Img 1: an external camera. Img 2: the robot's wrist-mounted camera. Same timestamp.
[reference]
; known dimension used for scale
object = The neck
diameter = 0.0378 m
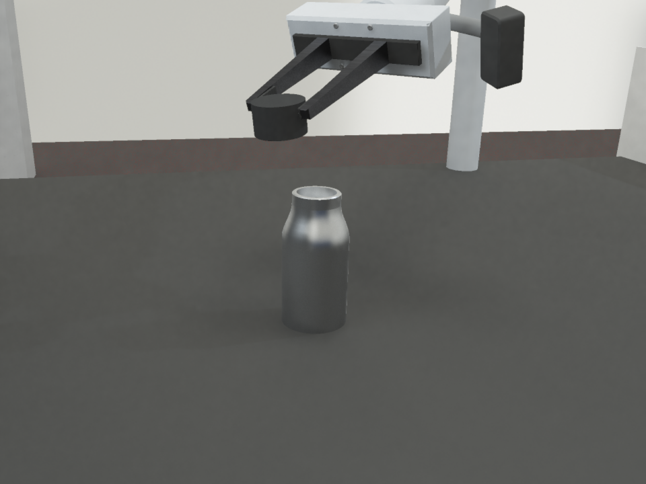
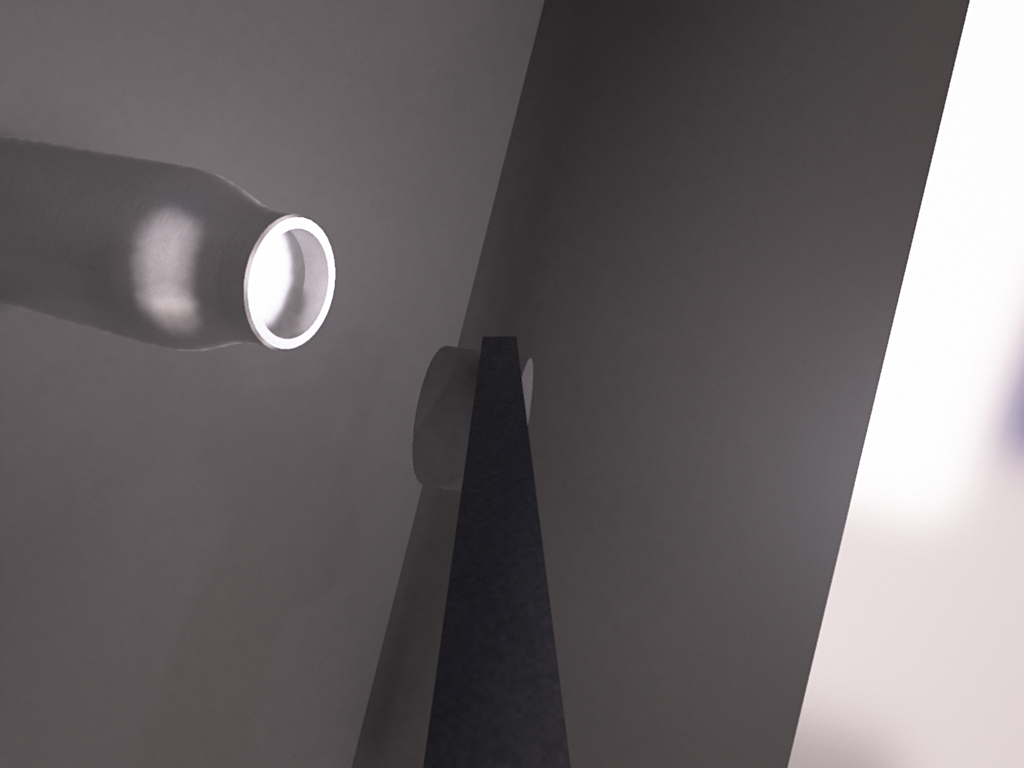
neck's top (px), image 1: (316, 192)
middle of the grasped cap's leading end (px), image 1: (281, 133)
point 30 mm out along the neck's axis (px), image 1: (317, 153)
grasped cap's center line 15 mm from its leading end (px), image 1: (279, 113)
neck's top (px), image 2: (295, 284)
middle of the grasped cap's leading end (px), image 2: (435, 414)
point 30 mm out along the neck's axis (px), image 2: (391, 306)
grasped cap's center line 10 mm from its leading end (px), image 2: (468, 420)
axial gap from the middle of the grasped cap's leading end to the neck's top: 41 mm
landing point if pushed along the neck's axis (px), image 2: (317, 382)
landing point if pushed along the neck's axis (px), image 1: (280, 184)

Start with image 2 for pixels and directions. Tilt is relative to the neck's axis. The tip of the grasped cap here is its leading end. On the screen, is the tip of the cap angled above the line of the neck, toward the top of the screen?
No

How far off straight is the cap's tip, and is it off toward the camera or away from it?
7°, toward the camera

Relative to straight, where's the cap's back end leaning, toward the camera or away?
It's leaning away from the camera.

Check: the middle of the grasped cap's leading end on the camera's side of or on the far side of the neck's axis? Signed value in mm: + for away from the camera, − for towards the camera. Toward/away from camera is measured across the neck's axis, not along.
22

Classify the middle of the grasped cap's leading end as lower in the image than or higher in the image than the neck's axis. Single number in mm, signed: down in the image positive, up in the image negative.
26

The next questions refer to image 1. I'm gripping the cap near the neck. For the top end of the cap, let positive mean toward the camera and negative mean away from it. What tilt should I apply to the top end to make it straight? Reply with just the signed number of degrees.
-7

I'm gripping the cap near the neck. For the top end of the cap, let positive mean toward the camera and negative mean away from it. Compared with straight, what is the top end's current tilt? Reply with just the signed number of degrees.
7
